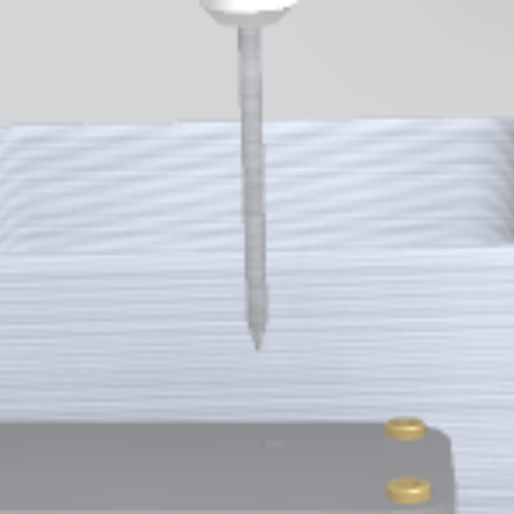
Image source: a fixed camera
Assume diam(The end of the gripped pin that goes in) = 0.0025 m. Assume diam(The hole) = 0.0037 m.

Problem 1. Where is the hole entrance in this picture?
(275, 443)
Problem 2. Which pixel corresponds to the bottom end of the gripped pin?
(258, 351)
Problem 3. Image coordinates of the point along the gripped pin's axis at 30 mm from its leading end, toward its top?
(251, 100)
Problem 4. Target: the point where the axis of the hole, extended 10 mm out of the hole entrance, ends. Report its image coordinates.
(274, 364)
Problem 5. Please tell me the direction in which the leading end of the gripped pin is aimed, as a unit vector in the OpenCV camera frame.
[0.04, 0.89, 0.46]
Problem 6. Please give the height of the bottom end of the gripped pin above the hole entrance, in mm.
11.9 mm
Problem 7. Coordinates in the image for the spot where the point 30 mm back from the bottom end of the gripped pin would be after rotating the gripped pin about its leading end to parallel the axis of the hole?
(254, 95)
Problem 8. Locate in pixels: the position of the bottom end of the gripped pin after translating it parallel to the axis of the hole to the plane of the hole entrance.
(259, 446)
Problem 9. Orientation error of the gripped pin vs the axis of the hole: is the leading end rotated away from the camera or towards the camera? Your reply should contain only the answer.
away
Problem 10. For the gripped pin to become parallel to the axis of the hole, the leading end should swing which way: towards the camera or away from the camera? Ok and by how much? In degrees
towards, 7 degrees
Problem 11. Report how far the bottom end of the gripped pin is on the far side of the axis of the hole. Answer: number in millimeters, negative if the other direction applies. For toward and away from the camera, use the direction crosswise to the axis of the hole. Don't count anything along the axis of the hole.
-0.9
